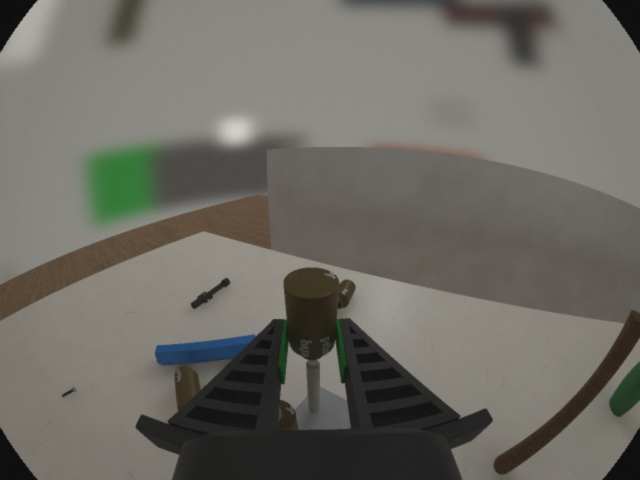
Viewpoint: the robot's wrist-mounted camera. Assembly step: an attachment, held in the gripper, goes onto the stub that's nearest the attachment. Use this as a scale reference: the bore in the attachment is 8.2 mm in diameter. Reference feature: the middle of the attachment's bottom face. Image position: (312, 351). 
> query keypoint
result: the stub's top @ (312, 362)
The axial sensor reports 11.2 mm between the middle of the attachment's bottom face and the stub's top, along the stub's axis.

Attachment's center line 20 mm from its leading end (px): (311, 323)
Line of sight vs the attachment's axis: 39°
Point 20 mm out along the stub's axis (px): (312, 336)
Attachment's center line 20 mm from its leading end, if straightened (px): (311, 321)
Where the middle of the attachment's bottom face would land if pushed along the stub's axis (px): (312, 364)

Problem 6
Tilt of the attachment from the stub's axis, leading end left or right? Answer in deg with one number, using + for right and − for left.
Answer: 0

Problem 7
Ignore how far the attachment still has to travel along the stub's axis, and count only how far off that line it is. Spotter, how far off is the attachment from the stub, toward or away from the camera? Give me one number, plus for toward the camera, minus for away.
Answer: +1.8 mm
